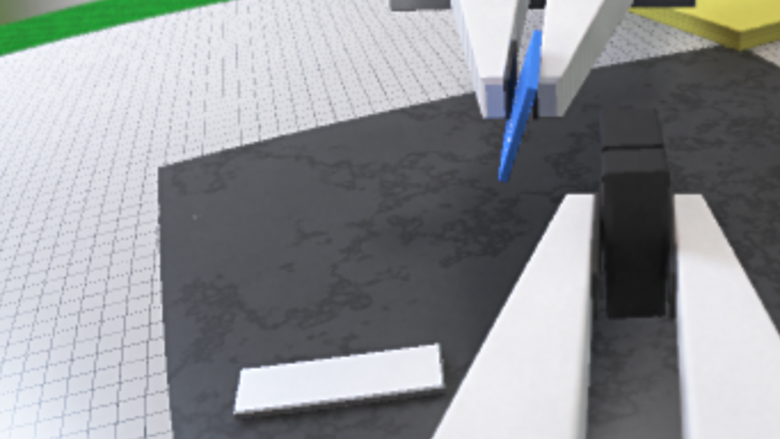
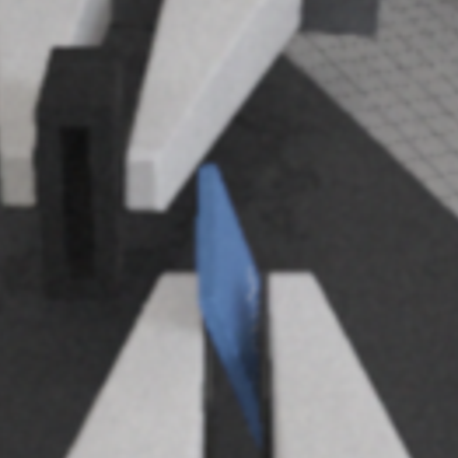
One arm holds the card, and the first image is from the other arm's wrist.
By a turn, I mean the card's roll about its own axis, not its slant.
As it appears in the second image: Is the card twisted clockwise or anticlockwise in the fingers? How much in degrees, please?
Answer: Anticlockwise, 18 degrees

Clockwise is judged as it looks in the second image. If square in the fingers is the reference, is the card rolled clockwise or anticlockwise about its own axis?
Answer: Anticlockwise

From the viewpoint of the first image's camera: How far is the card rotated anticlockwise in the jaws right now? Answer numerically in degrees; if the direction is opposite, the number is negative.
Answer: -18
